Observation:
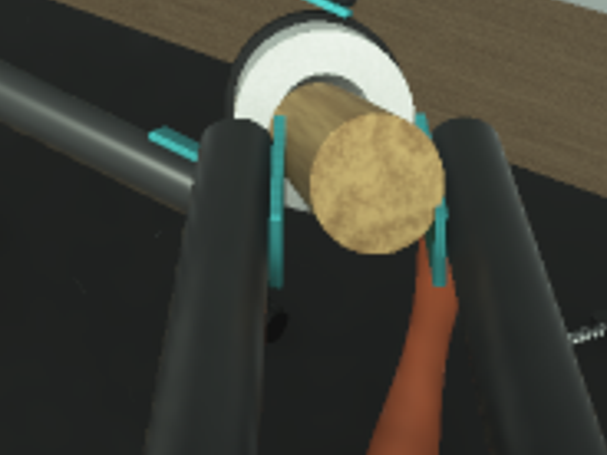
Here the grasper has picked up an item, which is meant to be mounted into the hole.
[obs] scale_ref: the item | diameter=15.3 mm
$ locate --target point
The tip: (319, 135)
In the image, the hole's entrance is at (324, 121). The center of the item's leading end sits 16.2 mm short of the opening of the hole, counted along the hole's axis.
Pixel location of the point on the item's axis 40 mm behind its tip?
(375, 181)
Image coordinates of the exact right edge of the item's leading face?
(369, 133)
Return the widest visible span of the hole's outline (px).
97 px
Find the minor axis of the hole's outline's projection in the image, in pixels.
94 px
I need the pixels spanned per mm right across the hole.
6.1
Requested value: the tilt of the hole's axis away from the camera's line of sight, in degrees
12°
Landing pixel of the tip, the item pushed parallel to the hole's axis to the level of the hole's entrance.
(311, 115)
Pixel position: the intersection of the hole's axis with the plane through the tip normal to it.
(334, 142)
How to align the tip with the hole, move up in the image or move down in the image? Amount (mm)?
down, 1.1 mm
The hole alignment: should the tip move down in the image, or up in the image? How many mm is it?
down, 1.1 mm
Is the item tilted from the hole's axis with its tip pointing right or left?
left
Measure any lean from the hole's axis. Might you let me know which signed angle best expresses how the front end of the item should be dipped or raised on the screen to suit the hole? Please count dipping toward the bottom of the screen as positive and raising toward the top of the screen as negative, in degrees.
-4°
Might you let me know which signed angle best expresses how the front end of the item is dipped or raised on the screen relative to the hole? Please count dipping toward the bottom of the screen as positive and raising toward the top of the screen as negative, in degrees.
+4°
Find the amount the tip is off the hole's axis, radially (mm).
2.5 mm
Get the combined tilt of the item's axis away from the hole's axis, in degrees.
6°
